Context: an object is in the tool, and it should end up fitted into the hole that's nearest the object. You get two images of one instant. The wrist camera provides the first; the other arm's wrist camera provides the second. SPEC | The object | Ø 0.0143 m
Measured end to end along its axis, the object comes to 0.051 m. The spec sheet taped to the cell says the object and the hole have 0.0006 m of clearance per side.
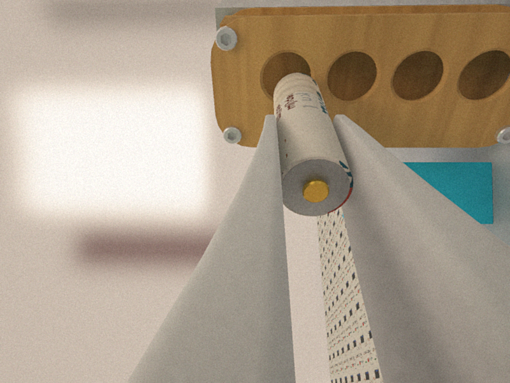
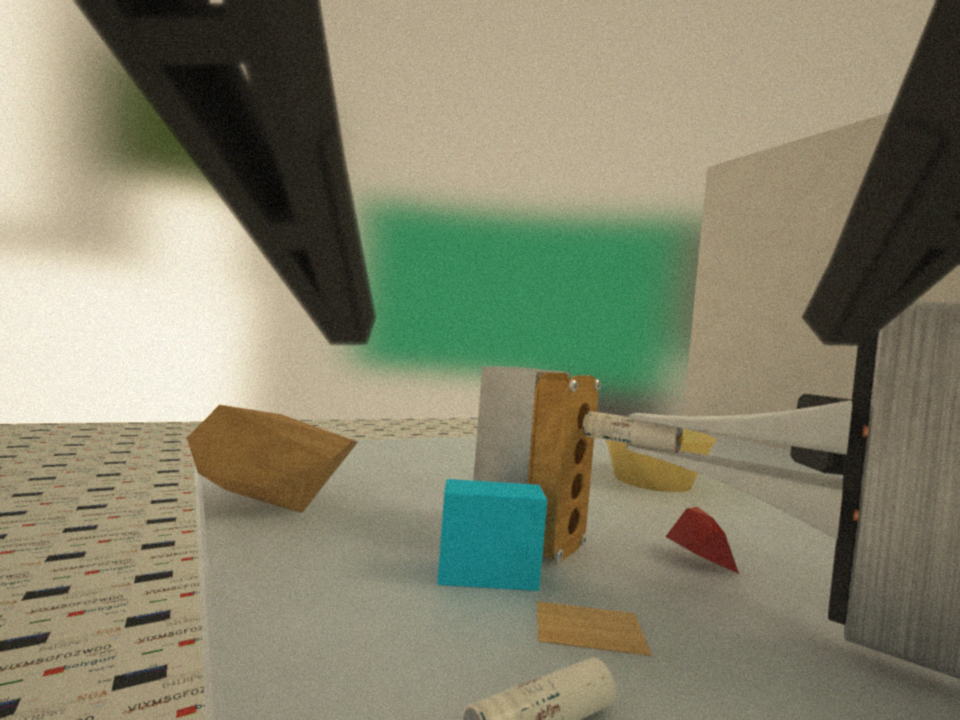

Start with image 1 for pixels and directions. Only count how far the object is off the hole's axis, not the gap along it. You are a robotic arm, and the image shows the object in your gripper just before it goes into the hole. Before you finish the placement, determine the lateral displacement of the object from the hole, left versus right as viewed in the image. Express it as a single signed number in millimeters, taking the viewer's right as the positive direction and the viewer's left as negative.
+1.9 mm
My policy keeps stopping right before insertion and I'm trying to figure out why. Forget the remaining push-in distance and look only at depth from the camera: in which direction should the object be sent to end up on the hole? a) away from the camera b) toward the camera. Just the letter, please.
b
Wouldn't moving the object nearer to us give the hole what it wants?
Yes
